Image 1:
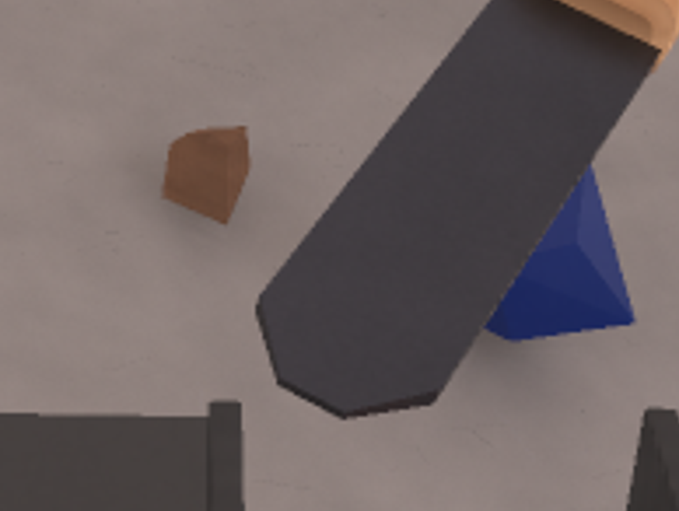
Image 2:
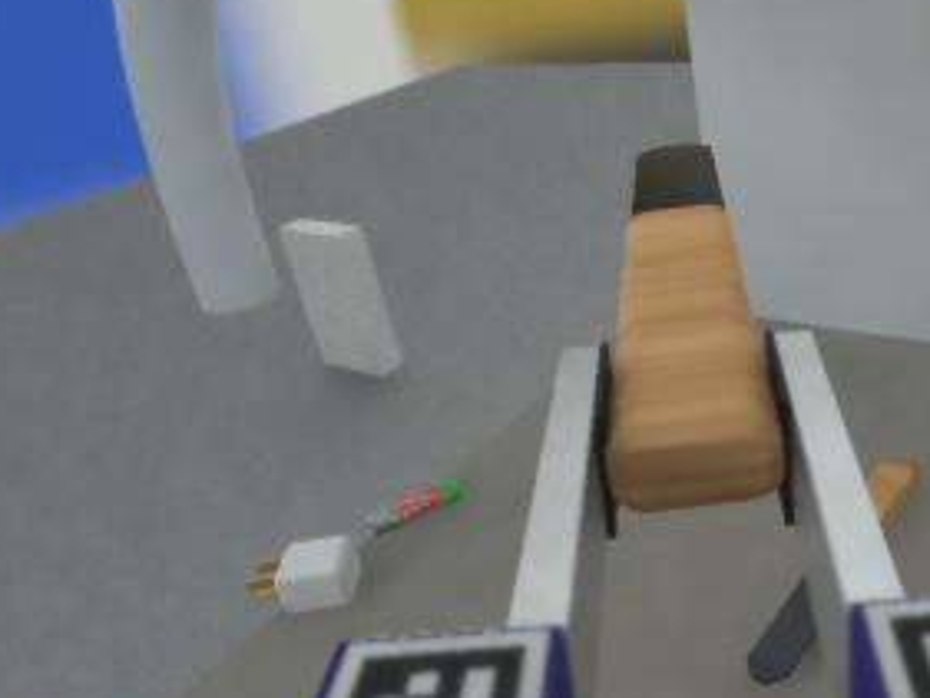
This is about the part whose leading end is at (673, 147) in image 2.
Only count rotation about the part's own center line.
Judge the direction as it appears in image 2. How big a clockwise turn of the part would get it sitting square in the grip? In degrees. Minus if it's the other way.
3.2
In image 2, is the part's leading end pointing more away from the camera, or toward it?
Away
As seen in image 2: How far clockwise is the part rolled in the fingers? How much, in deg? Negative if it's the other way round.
-3.2
